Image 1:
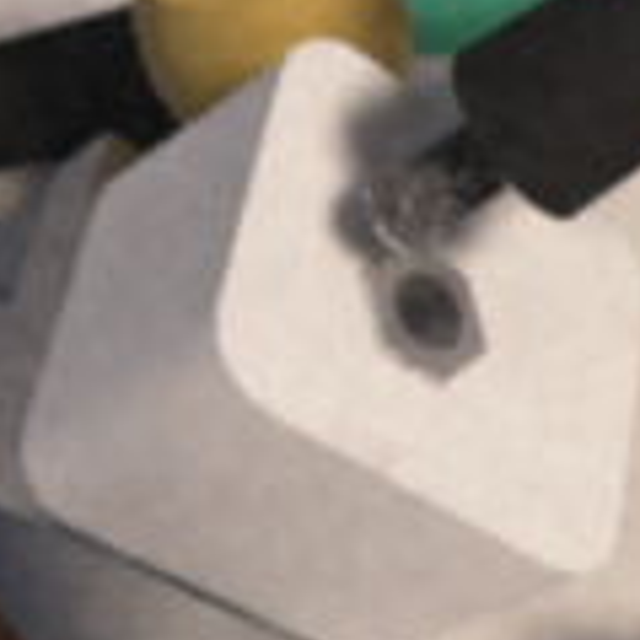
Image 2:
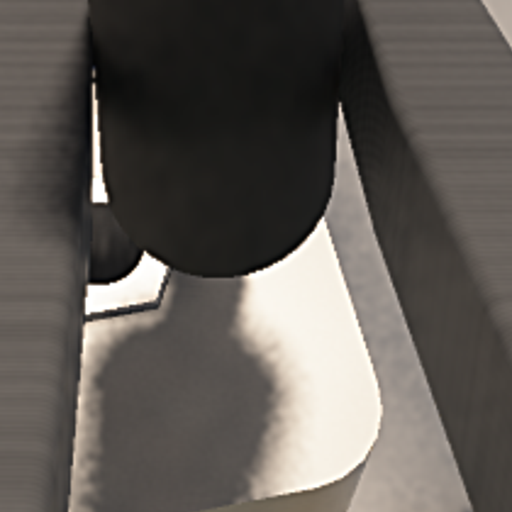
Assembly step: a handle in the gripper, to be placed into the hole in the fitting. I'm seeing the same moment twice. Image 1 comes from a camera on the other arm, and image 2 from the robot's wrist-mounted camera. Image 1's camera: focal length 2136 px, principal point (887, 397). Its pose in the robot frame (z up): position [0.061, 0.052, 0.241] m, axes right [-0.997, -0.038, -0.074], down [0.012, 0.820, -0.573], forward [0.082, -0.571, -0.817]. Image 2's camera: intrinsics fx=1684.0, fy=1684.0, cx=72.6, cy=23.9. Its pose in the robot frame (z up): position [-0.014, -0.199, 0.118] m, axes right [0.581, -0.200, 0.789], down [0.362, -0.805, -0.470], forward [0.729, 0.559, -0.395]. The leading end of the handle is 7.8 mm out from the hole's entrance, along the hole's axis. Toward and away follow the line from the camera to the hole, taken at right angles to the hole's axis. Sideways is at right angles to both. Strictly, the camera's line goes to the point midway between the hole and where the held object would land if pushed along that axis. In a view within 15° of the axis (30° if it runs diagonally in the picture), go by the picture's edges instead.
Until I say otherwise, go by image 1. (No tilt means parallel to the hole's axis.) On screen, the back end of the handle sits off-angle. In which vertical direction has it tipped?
Up
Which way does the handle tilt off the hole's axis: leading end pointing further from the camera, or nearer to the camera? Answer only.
Nearer
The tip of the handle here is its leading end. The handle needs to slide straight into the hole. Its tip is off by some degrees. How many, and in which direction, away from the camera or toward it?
15.7 degrees, toward the camera.
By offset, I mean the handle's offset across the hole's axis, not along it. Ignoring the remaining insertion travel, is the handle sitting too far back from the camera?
No.
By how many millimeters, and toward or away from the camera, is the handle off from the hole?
6 mm toward the camera.
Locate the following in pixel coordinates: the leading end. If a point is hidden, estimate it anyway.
(389, 218)
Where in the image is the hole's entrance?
(429, 311)
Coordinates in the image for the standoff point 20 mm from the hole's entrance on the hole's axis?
(534, 250)
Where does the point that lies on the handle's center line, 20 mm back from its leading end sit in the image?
(515, 135)
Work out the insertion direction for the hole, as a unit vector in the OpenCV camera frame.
[-0.76, 0.35, 0.55]
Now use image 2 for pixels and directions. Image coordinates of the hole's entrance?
(98, 242)
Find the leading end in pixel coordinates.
(218, 209)
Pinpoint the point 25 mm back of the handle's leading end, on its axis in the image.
(217, 150)
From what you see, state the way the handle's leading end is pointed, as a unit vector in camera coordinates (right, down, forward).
[0.08, 0.33, 0.94]
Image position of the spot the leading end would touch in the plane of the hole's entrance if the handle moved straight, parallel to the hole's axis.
(213, 241)
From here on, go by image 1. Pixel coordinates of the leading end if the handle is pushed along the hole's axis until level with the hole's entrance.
(349, 243)
